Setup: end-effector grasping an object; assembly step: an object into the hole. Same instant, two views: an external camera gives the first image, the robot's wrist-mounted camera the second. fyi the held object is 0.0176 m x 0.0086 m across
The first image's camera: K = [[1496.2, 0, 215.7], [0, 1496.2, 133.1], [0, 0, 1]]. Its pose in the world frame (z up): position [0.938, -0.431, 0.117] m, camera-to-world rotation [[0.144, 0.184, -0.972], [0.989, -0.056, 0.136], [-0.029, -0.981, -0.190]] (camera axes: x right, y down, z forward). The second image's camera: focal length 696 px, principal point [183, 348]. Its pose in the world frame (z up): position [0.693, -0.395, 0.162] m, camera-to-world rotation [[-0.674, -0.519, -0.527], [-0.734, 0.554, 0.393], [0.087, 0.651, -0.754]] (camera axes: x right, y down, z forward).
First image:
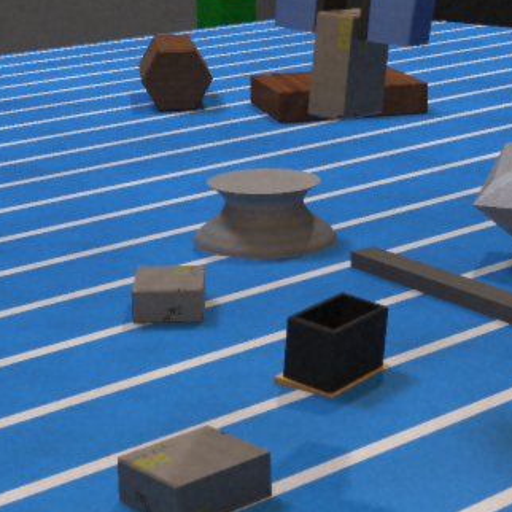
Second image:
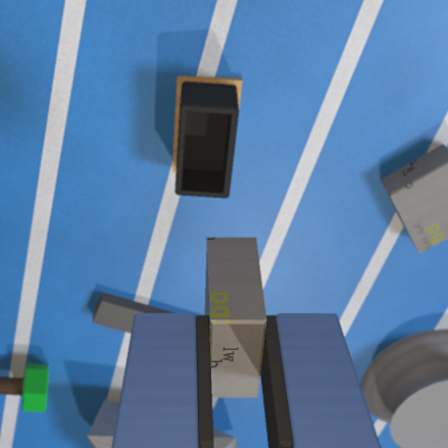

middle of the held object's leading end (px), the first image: [345, 114]
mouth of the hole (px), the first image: [338, 311]
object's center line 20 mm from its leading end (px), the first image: [354, 21]
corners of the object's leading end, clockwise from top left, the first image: [310, 114], [348, 107], [379, 113], [342, 120]
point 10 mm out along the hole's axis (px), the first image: [342, 268]
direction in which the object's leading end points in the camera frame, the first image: [-0.08, 0.98, 0.18]
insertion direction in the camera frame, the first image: [-0.06, 0.96, 0.26]
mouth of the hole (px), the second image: [205, 153]
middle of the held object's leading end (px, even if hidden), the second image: [229, 275]
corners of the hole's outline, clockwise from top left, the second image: [186, 111], [232, 114], [223, 193], [181, 190]
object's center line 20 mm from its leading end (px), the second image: [234, 353]
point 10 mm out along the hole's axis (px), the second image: [205, 174]
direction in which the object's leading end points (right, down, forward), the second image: [0.00, -0.70, 0.71]
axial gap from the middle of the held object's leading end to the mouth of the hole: 43.4 mm
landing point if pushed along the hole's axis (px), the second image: [224, 168]
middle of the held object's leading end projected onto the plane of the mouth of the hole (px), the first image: [329, 302]
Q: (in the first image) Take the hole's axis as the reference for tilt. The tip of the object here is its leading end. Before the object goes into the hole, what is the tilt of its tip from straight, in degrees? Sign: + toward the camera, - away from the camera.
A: +4°
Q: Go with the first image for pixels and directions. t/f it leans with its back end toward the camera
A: false
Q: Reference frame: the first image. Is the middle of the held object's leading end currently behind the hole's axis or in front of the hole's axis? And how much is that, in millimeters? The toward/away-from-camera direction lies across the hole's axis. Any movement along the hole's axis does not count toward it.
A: behind, 5.1 mm
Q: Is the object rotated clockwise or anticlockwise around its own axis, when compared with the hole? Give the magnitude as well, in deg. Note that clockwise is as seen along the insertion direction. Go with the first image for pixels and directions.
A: anticlockwise, 3°
